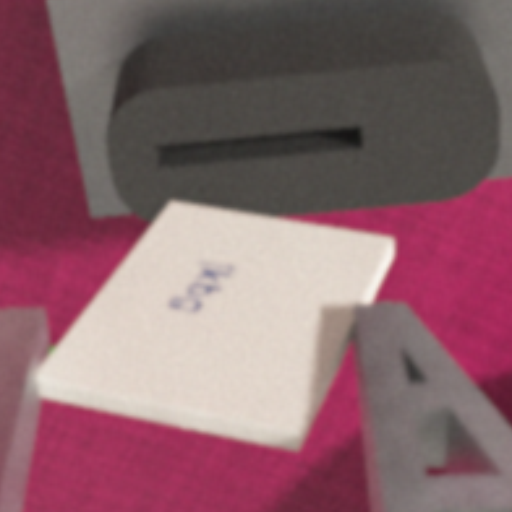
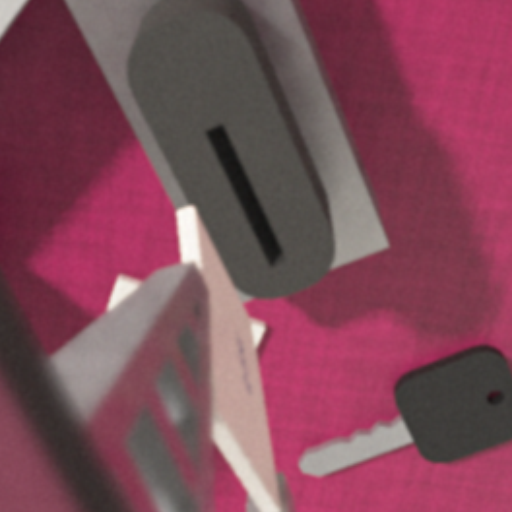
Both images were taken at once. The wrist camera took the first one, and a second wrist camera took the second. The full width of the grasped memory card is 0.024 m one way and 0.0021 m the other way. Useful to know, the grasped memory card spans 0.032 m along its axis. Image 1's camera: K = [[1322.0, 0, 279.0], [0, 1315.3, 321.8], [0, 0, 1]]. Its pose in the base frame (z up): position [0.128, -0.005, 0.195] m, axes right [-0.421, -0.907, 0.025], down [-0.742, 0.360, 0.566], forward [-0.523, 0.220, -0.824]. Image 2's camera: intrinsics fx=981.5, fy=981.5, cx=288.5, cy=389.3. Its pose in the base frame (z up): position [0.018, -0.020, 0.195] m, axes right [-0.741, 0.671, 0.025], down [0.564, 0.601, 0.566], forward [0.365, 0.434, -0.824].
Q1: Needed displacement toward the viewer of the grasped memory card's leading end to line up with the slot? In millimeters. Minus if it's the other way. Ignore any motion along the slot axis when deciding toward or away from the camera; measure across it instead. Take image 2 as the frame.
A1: -1
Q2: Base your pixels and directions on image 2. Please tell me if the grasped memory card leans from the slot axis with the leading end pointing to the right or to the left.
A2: left
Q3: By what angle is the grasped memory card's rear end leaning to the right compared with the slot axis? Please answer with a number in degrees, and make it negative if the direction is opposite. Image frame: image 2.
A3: +8.1
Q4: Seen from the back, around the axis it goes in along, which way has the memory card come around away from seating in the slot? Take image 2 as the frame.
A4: Clockwise
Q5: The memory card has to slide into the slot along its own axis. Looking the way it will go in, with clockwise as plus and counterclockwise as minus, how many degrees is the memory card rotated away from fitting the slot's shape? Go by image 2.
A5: +5.3°
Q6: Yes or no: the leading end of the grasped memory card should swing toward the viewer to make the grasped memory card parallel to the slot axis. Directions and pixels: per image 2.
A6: no
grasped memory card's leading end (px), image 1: [280, 227]
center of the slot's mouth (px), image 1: [259, 147]
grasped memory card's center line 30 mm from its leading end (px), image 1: [171, 400]
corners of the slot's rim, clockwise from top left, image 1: [154, 146], [361, 125], [363, 148], [158, 168]
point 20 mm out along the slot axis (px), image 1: [261, 231]
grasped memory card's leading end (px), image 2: [216, 269]
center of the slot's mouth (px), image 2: [247, 199]
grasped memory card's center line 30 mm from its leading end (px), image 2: [242, 455]
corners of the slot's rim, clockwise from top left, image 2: [204, 131], [222, 123], [287, 261], [270, 268]
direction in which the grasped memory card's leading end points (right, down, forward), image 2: [-0.14, -0.79, 0.59]
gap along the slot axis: 25 mm
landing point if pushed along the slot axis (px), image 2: [222, 194]
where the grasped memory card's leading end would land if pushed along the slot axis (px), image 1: [275, 120]
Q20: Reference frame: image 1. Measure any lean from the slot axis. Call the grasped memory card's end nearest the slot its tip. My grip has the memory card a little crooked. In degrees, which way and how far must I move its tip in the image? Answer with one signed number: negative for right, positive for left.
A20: 19.7°
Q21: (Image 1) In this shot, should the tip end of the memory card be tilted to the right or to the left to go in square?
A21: It should be tilted to the left.
